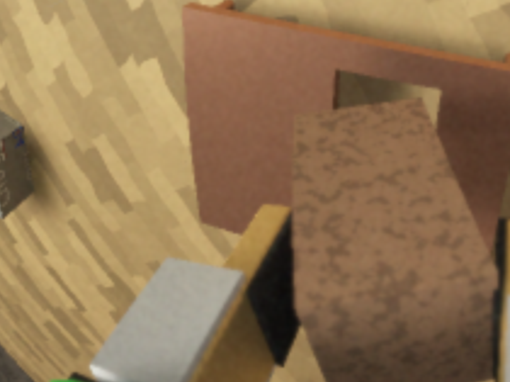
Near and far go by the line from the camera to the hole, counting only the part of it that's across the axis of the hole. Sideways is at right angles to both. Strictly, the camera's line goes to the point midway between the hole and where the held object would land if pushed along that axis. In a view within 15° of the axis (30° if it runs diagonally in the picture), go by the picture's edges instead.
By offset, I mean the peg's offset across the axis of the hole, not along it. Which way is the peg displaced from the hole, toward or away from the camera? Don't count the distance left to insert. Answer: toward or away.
toward
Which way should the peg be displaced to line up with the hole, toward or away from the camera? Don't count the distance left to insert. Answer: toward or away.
away
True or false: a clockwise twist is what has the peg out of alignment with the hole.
False
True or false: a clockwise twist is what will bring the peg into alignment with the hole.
True
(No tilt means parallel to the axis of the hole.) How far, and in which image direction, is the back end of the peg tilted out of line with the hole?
20° to the right
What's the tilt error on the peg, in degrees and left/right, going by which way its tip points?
20° left
